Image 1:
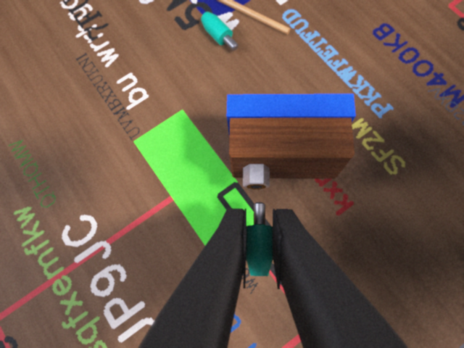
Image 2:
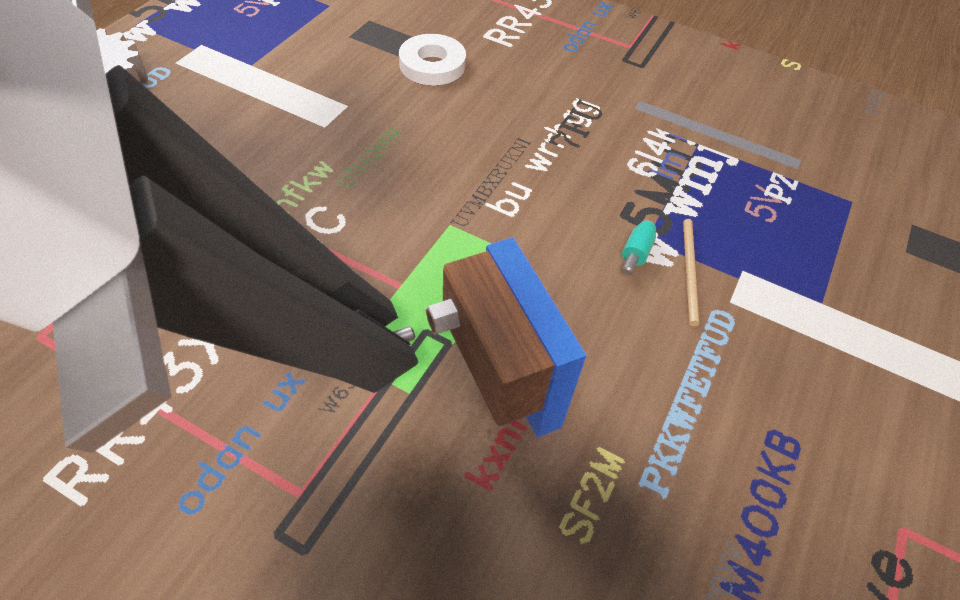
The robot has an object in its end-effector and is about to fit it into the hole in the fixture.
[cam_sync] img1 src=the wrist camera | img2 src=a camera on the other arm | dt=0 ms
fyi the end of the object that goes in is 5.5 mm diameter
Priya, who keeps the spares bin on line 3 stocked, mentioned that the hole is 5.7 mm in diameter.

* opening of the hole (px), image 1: (256, 186)
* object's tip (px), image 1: (259, 203)
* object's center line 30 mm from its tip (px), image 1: (259, 269)
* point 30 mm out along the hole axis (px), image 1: (256, 251)
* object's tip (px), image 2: (413, 332)
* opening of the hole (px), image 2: (430, 321)
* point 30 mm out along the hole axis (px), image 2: (353, 346)
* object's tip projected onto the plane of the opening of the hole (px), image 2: (432, 325)
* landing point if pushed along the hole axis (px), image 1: (259, 187)
